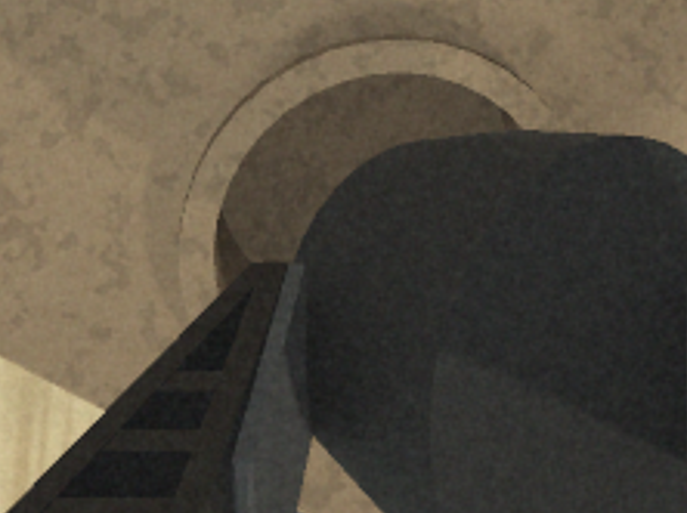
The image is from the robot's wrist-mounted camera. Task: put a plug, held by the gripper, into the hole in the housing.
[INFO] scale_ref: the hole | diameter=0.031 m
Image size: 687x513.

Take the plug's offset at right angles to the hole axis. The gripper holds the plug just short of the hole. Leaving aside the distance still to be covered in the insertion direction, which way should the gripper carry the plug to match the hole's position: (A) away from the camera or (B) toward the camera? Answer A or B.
B

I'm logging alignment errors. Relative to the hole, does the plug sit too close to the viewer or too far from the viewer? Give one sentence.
It sits too far from the viewer.

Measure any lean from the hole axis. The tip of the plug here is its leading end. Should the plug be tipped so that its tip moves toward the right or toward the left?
Its tip should move toward the right.
